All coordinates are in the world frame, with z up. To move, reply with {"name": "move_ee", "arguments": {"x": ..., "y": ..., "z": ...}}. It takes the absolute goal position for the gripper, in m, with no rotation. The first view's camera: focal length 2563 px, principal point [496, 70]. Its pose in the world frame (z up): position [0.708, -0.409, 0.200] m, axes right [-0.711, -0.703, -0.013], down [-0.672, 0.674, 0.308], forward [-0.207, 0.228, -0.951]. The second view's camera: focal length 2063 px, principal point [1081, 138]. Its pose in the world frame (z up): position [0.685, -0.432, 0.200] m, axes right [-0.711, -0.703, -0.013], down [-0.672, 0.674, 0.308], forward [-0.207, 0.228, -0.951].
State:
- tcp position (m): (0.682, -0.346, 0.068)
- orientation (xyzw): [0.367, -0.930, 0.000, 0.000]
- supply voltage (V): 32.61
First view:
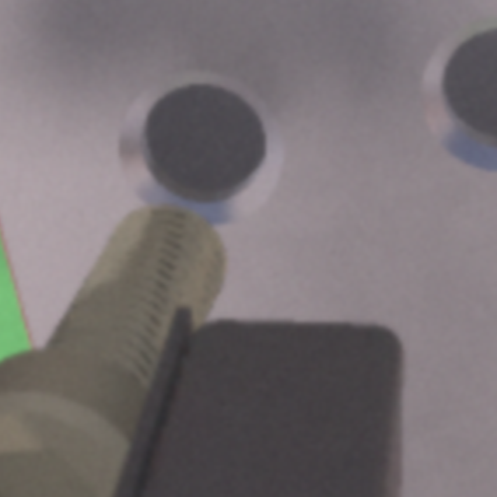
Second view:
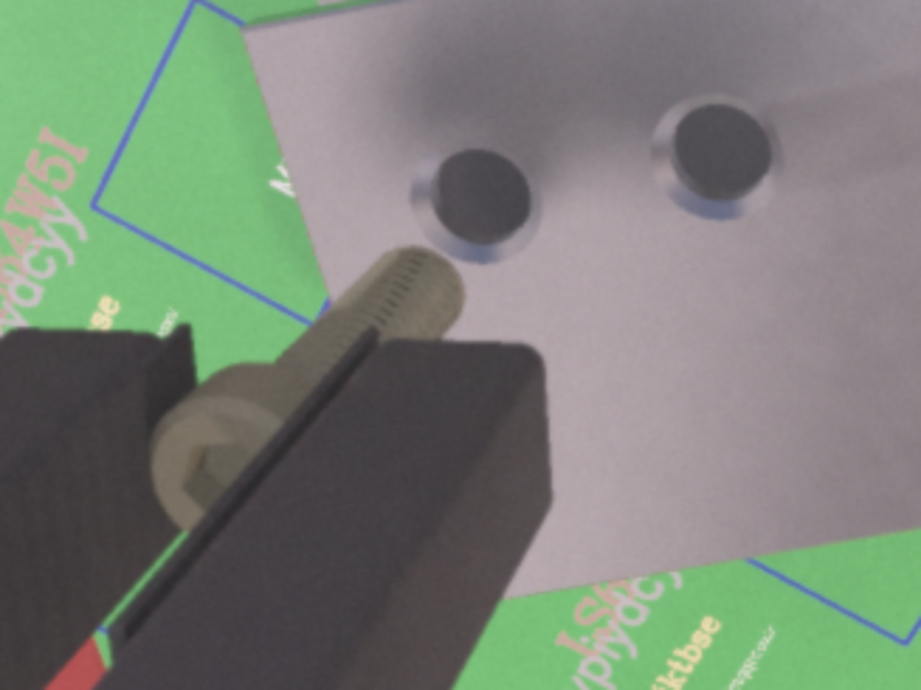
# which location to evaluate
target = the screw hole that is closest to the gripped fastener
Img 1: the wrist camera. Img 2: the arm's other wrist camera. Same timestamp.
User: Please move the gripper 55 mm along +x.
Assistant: {"name": "move_ee", "arguments": {"x": 0.737, "y": -0.346, "z": 0.068}}

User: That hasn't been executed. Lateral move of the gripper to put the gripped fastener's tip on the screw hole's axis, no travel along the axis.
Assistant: {"name": "move_ee", "arguments": {"x": 0.683, "y": -0.348, "z": 0.068}}
